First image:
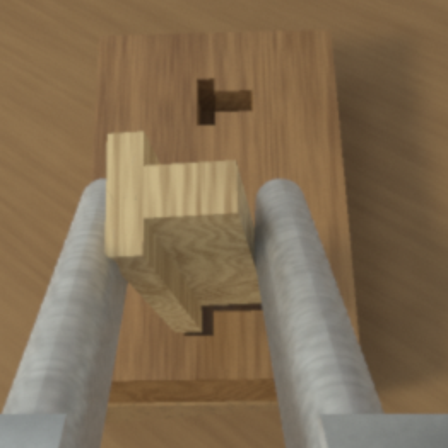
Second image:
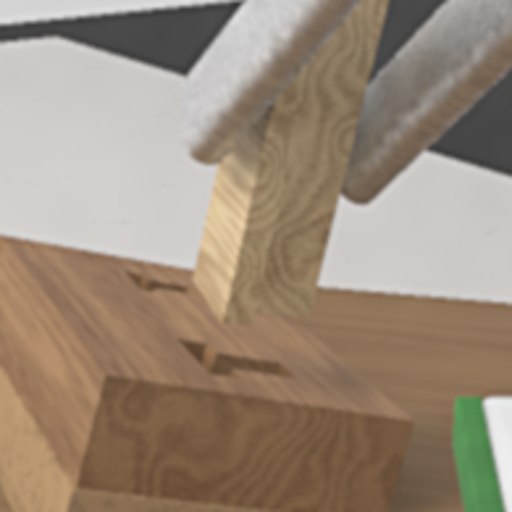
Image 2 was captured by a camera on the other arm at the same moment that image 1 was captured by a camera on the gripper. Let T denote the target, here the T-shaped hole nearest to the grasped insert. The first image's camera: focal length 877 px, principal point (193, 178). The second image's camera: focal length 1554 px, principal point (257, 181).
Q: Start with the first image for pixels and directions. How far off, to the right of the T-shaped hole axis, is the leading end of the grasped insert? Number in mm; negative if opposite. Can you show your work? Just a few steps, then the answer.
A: Tip at (219, 285), T-shaped hole at (229, 292)
Gap along the axis ≈ 13.7 mm
Pushed straight in, it lands at (221, 305)
Its miss has a component of 8.5 px to the left
Scale that way ≈ 4.07 px/mm
Offset = 8.5 / 4.07 = 2.1 mm
=> -2.1

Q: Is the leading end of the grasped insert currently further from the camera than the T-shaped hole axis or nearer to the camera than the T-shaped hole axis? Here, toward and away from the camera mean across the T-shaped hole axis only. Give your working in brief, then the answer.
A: The first image: tip at (219, 285), T-shaped hole at (229, 292)
The second image: tip at (255, 304), T-shaped hole at (241, 363)
Let g be the gap along the axis, d the offset away from the first image's camera, and s the offset to the right in the first image
s ≈ -2.1 mm
In the first image it looks 1.5 mm out along the axis: 0.34 g + 0.94 d + 0.01 s = 1.5
In the second image it looks 12.3 mm out along the axis: 0.97 g + 0.23 d + 0.11 s = 12.3
Solving: g = 13.7 mm, d = -3.3 mm
=> Nearer

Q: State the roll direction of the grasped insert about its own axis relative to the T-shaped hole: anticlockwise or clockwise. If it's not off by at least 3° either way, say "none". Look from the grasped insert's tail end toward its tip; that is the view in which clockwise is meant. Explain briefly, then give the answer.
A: Across its tip, its midline runs from (175, 287) to (265, 283)
Matched to the T-shaped hole, that would run from (175, 287) to (265, 283)
So it's rolled about 0°
=> none

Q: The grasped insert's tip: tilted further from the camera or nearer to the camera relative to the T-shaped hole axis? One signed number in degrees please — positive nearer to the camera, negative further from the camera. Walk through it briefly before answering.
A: Tip at (219, 285)
50 mm back along its center line: (188, 223)
If it were straight, that would be at (214, 189)
The difference has a component of 31.7 px nearer to the camera
At about 4.98 px/mm, that's 31.7 / 4.98 = 6.4 mm
Its tail end leans asin(6.4 / 50) = 7° that way, so its tip points further from the camera
=> -7

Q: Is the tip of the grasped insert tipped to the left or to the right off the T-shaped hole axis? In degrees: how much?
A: Right, 6°

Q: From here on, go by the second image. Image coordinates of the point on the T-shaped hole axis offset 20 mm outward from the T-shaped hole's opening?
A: (266, 272)

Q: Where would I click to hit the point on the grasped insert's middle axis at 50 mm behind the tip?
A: (310, 71)

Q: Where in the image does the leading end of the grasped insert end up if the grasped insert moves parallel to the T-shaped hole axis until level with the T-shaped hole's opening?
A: (237, 367)

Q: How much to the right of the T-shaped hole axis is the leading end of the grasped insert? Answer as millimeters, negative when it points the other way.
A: -0.5

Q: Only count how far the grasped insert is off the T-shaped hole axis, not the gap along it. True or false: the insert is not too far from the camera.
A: True

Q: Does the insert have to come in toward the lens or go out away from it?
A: out
